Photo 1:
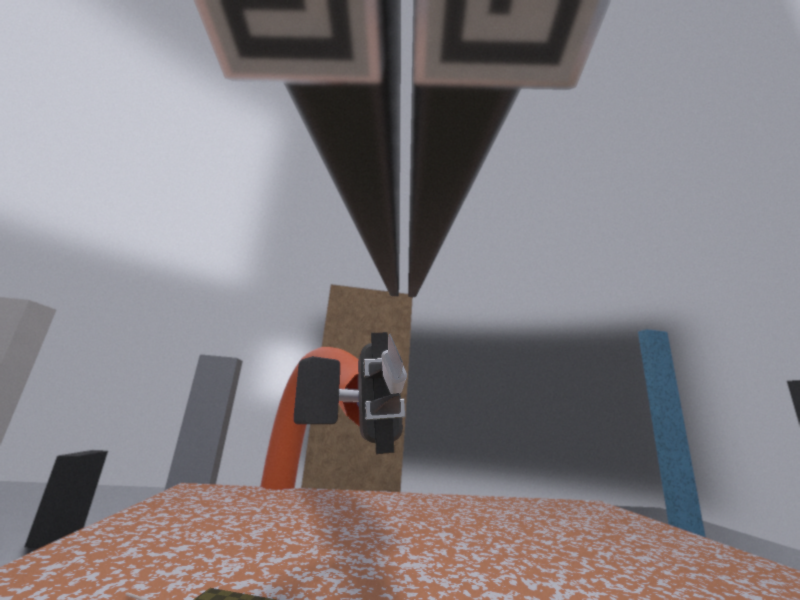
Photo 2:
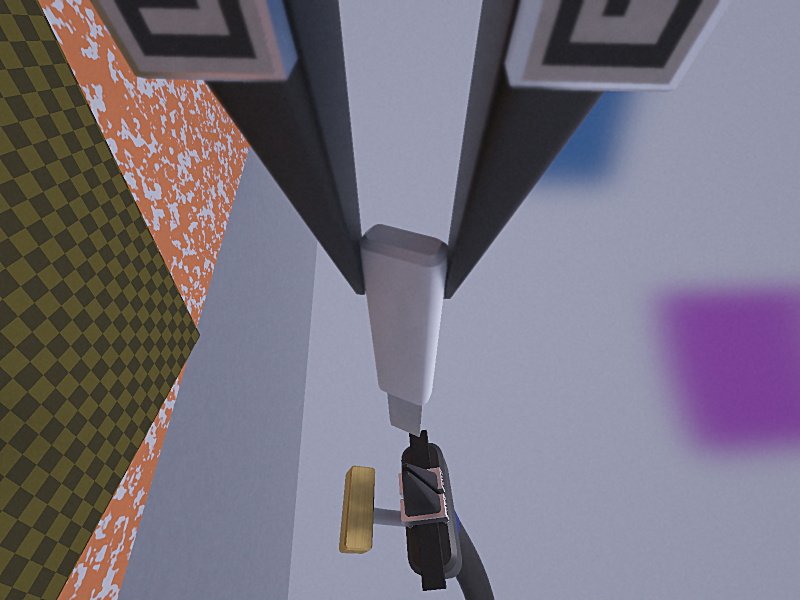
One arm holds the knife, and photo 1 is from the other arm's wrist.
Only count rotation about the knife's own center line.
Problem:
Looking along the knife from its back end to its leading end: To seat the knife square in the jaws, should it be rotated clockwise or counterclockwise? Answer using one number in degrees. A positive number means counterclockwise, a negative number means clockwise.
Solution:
20
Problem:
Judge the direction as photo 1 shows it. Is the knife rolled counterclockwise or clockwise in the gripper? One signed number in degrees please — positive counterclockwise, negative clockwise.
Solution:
20
